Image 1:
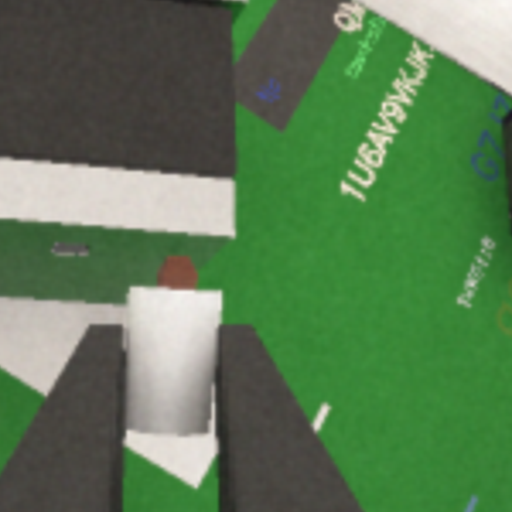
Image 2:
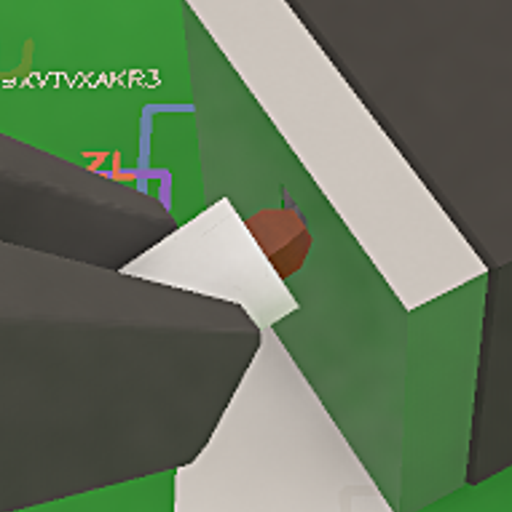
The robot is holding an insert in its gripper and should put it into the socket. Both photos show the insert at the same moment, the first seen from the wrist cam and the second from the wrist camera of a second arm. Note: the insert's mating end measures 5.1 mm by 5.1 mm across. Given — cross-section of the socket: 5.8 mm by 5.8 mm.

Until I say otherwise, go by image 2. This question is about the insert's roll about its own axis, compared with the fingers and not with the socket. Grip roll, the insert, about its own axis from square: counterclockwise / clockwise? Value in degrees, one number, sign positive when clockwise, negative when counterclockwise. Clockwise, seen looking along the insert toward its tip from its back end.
11
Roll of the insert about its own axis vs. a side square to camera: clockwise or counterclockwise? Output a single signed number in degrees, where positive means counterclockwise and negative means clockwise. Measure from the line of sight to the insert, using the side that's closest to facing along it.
33
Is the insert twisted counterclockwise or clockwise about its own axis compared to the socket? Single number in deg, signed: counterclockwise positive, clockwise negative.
3
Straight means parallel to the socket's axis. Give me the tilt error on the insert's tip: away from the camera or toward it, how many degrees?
Toward the camera, 13°
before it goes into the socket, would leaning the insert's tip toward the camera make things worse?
yes
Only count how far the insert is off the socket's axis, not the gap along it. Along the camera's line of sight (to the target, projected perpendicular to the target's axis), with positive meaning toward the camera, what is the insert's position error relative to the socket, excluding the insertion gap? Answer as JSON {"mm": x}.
{"mm": 23.6}
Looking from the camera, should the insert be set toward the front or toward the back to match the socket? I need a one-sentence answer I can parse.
It should be set toward the back.
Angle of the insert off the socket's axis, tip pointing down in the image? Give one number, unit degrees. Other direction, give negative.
-8
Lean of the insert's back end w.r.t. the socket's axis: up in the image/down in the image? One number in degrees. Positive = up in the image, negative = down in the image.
-8
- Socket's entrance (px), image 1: x=71, y=249
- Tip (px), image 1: x=178, y=256
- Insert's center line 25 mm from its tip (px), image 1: x=166, y=423
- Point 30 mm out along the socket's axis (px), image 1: x=66, y=428
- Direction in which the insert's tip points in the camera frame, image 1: [0.07, -1.00, 0.05]
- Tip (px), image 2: x=303, y=224
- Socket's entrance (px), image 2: x=294, y=215
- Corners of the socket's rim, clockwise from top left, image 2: x=280, y=183, x=306, y=219, x=307, y=247, x=282, y=212
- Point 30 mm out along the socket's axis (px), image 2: x=56, y=330
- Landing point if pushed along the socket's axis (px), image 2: x=353, y=200
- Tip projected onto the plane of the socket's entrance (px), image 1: x=178, y=218
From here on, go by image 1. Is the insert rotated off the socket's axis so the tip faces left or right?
Right
